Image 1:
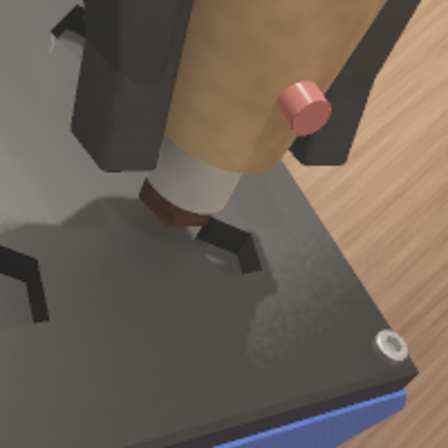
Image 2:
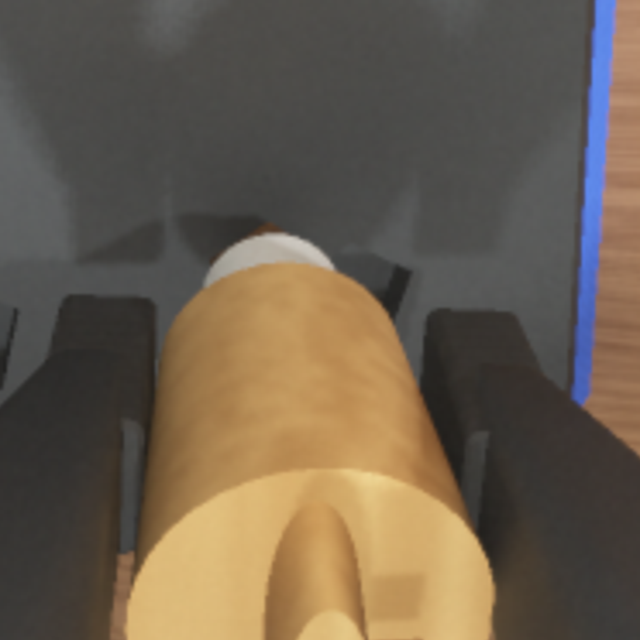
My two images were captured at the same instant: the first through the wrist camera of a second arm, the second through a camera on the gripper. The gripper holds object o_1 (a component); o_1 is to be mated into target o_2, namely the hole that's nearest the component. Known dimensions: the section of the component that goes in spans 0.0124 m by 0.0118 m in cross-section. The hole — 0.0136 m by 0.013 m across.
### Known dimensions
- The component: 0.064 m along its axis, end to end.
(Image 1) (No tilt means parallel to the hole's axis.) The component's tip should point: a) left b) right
a

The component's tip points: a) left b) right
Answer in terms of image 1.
b

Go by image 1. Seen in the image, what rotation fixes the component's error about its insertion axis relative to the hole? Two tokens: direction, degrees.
anticlockwise 5

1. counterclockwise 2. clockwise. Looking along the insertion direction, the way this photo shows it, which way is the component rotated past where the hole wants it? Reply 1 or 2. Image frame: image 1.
2

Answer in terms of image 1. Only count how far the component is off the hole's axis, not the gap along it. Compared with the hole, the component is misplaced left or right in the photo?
Left

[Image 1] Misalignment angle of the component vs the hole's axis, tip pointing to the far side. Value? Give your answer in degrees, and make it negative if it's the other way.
-2

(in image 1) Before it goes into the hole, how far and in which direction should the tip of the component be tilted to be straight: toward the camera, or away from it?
2° away from the camera
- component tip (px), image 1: (173, 205)
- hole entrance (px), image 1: (228, 247)
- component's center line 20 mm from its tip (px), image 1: (217, 110)
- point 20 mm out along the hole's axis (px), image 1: (282, 168)
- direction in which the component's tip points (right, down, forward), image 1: [-0.44, 0.56, 0.70]
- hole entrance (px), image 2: (353, 293)
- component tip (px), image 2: (267, 270)
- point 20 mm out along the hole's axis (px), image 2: (379, 412)
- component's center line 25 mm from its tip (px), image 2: (285, 409)
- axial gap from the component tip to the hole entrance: 3.7 mm
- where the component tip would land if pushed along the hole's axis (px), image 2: (264, 250)
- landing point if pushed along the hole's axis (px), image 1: (164, 219)

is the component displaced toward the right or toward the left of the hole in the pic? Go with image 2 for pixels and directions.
toward the left

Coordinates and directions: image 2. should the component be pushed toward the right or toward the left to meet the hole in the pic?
toward the right
